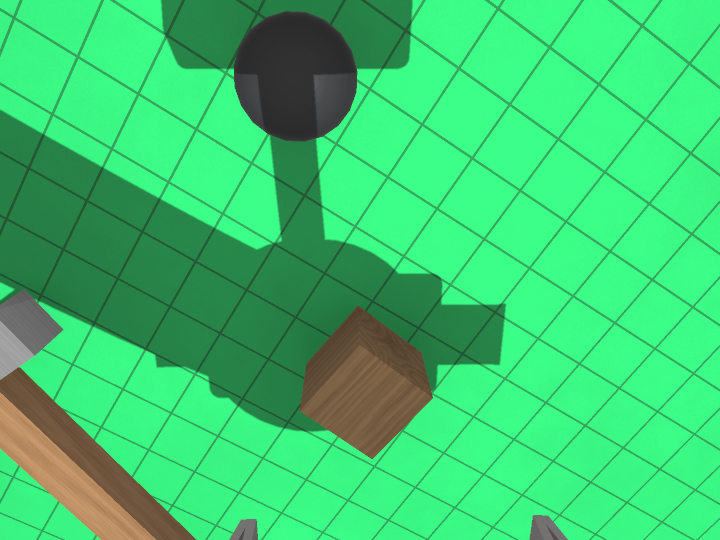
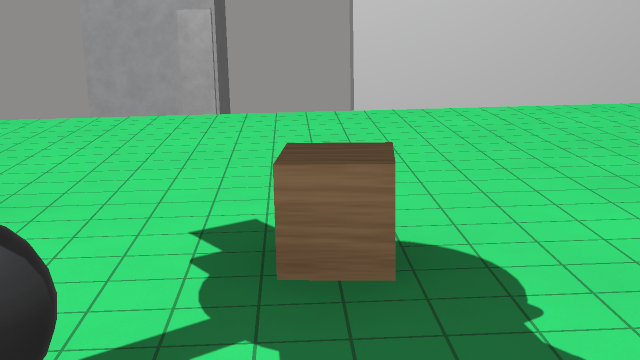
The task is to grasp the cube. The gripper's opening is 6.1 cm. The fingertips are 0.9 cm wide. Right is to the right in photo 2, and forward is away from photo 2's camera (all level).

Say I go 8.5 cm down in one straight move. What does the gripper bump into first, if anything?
Nothing
